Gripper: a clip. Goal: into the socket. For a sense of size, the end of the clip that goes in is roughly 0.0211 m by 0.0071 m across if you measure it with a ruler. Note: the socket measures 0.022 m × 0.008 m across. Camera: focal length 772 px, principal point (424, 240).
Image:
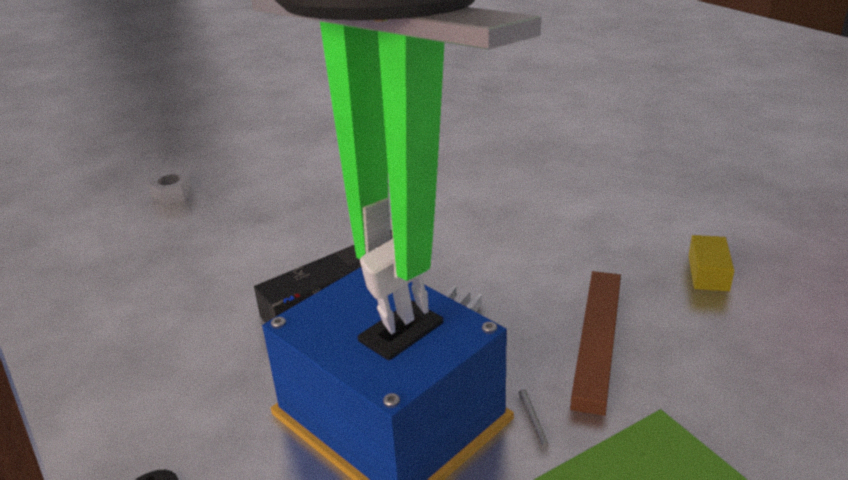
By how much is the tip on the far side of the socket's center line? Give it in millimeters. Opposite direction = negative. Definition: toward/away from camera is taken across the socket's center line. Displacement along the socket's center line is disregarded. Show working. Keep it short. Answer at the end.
Tip at (405, 317), socket at (400, 326)
Gap along the axis ≈ 11.7 mm
Pushed straight in, it lands at (407, 338)
Its miss has a component of 12.1 px toward the camera
Scale that way ≈ 1.45 px/mm
Offset = 12.1 / 1.45 = 8.3 mm
Final answer: -8.3
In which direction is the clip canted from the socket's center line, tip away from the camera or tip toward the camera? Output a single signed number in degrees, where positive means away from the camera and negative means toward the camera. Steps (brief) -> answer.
If it were straight, the clip would be seen about 52° from end-on
It's seen about 33° from end-on
Its upper end leans 52 - 33 = 19° toward the camera, so its tip points away from the camera
Final answer: +19
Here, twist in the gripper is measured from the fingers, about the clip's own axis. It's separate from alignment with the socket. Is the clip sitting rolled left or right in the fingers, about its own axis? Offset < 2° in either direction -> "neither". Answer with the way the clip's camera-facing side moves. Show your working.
Across its tip, its midline runs from (387, 328) to (424, 305)
Square in the fingers, that would run from (391, 332) to (419, 302)
So it's rolled about 17° left
Final answer: left
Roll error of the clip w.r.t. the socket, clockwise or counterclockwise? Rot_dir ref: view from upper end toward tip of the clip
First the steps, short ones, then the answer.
Across its tip, its midline runs from (387, 328) to (424, 305)
Matched to the socket, that would run from (390, 331) to (420, 302)
So it's rolled about 14° clockwise
Final answer: clockwise
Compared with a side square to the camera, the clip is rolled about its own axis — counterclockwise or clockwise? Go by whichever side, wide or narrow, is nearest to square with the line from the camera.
counterclockwise
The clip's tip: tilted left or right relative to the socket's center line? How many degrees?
4° right
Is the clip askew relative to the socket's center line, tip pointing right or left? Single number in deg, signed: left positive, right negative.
-4
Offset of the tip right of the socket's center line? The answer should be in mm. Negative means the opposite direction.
+2.5
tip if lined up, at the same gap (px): (399, 305)
